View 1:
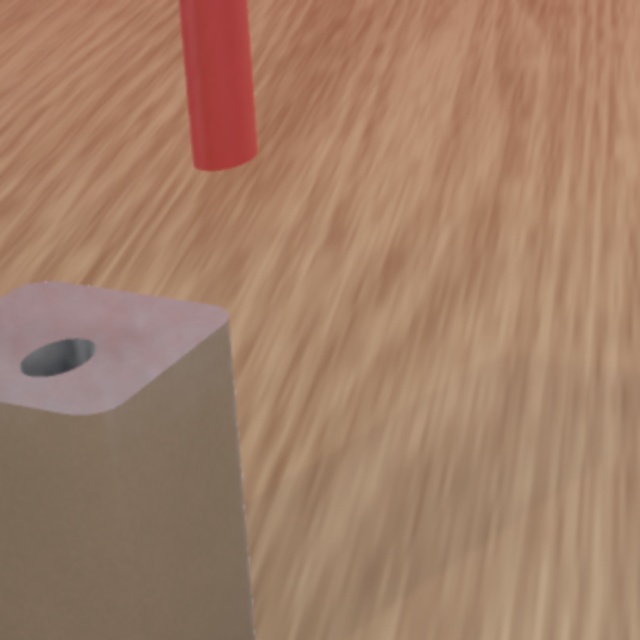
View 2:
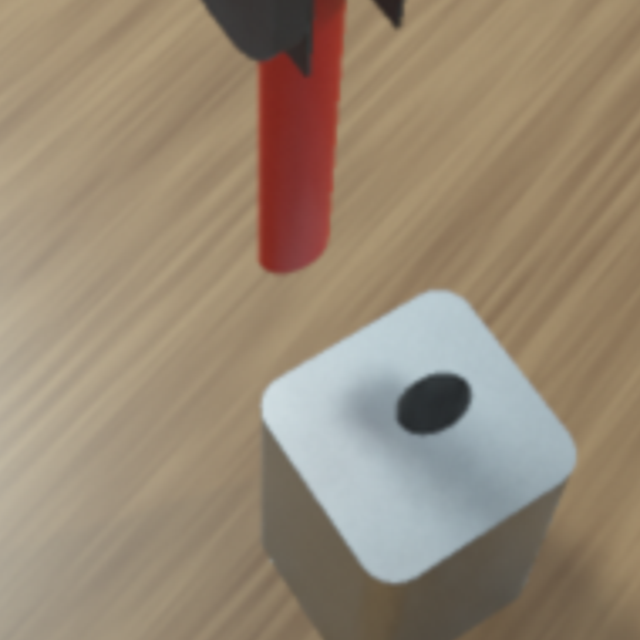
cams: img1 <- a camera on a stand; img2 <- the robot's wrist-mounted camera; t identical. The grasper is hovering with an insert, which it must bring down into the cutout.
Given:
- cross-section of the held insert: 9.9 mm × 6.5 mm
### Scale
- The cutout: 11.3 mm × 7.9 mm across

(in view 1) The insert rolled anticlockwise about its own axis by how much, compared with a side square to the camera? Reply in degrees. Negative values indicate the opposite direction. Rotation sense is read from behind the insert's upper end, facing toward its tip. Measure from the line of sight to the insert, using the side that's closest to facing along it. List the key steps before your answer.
Across its tip, its midline runs from (200, 154) to (251, 159)
Square to the camera, that would run from (197, 159) to (254, 155)
So it's rolled about 28° clockwise
Answer: -28
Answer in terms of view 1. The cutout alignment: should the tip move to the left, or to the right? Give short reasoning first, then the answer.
Tip at (225, 157), cutout at (58, 357)
Gap along the axis ≈ 23.4 mm
Pushed straight in, it lands at (240, 346)
Its miss has a component of 182.5 px to the right
Scale that way ≈ 8.42 px/mm
Offset = 182.5 / 8.42 = 21.7 mm
Answer: left
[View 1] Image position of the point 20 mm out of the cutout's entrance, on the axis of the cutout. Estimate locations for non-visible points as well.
(36, 197)
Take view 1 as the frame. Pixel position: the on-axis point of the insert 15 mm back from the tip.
(215, 23)
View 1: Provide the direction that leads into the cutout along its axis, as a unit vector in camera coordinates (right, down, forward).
[0.05, 0.88, 0.47]
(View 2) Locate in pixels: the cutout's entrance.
(433, 403)
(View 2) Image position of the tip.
(293, 246)
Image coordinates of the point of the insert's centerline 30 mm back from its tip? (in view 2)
(298, 115)
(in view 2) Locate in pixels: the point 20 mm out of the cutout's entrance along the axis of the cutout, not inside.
(448, 337)
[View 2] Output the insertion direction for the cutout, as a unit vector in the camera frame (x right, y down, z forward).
[-0.02, 0.55, 0.84]
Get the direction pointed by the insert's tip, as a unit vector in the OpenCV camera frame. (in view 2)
[-0.02, 0.55, 0.84]
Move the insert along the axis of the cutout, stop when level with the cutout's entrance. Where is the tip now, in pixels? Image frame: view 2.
(290, 329)
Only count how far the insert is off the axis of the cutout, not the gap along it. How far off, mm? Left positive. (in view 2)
20.3 mm
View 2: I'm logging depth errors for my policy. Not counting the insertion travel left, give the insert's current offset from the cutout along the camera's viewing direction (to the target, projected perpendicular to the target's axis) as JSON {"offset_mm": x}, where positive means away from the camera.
{"offset_mm": 8.0}
